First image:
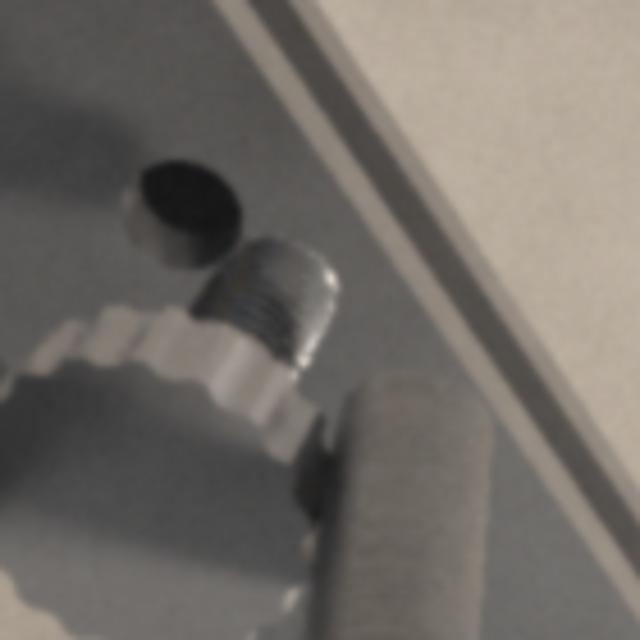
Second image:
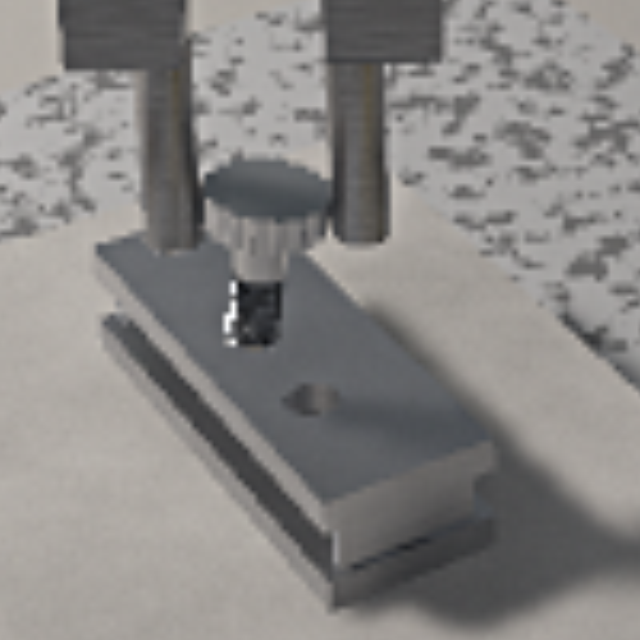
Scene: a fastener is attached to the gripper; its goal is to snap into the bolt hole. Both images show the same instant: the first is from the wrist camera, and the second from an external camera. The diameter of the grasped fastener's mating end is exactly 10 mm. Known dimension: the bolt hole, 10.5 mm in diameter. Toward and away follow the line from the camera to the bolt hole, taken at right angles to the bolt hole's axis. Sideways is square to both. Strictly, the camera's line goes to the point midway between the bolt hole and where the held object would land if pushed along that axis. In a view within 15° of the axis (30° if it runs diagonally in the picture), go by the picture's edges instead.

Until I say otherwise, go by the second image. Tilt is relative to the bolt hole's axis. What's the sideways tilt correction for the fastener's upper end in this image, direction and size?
Left, 9.0°
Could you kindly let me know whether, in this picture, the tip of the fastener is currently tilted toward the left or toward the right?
The tip is tilted toward the left.
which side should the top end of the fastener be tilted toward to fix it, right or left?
left
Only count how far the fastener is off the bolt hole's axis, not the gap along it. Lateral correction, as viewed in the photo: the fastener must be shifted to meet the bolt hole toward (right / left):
Right
